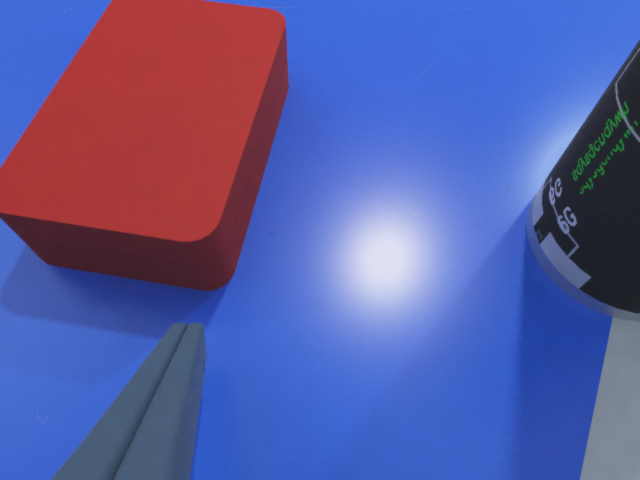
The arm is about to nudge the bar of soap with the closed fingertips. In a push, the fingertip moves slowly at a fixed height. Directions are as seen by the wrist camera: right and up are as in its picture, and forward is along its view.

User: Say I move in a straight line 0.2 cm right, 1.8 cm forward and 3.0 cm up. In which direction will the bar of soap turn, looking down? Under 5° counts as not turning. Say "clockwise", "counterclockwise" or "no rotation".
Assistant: counterclockwise

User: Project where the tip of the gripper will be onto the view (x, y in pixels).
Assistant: (215, 215)

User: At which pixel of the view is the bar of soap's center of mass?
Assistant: (168, 128)

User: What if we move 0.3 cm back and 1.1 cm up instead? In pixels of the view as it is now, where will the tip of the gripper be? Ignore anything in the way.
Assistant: (187, 294)

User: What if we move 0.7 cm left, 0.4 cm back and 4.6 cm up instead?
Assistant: (156, 140)

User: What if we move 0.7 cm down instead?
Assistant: (190, 368)
